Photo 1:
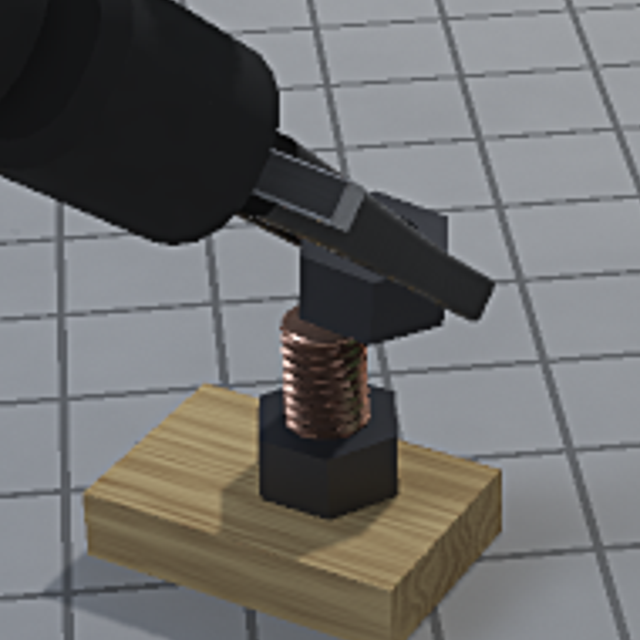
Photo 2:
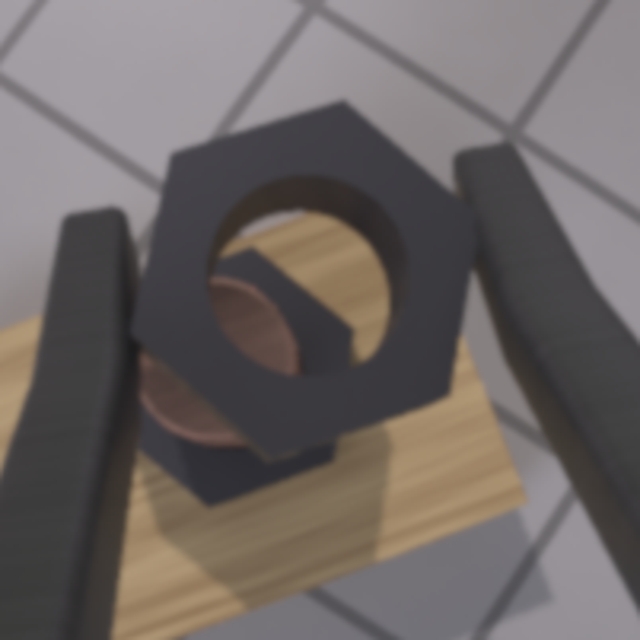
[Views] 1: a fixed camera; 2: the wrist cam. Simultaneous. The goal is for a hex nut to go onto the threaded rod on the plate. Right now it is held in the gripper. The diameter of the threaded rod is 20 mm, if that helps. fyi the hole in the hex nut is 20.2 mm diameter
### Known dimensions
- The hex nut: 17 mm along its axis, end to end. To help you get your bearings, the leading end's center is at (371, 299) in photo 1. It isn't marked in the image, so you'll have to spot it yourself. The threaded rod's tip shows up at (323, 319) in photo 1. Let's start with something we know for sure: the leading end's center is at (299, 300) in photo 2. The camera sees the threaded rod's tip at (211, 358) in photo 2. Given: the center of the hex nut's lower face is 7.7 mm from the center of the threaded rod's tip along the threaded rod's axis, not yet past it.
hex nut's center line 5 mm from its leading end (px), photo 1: (372, 280)
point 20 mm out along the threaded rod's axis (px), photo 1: (320, 243)
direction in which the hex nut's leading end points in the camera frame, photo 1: [-0.04, 0.81, 0.59]
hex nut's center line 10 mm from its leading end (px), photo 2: (304, 285)
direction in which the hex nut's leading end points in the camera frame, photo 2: [-0.17, 0.16, 0.97]
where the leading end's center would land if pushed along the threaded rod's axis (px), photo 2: (301, 309)
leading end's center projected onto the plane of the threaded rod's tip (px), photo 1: (372, 329)

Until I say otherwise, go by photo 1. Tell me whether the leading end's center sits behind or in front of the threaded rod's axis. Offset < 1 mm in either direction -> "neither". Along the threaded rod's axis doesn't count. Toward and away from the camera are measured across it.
in front

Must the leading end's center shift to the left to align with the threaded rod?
yes

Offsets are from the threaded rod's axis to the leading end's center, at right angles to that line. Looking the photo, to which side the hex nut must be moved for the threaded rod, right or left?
Left

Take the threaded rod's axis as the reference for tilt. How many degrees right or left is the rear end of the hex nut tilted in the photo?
4° right.
